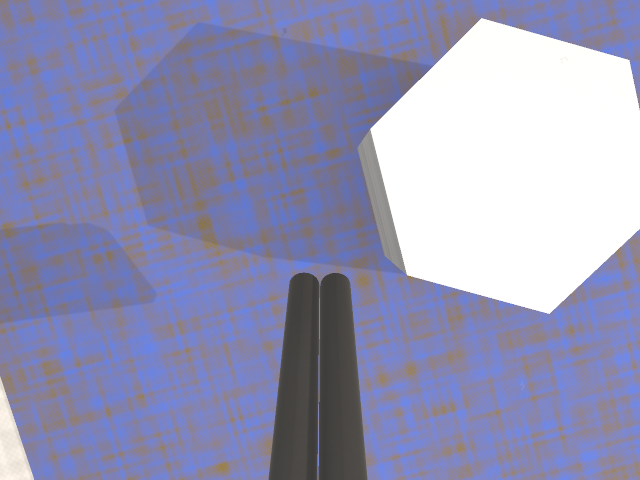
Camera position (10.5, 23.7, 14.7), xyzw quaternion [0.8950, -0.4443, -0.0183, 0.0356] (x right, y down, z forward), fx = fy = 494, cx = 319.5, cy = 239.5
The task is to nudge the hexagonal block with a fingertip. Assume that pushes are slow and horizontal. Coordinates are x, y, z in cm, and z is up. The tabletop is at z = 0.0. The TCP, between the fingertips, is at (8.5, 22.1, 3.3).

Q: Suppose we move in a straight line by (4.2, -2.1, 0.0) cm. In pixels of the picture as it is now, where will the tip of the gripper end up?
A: (504, 221)

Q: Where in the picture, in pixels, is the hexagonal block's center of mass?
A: (486, 174)

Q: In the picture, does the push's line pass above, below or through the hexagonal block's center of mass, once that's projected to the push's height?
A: Below it

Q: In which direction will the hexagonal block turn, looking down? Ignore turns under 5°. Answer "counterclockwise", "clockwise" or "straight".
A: counterclockwise

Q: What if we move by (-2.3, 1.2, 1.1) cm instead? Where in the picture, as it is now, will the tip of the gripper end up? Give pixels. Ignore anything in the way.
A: (208, 373)

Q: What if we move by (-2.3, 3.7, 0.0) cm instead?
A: (132, 291)

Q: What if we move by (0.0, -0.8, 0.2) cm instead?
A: (347, 333)
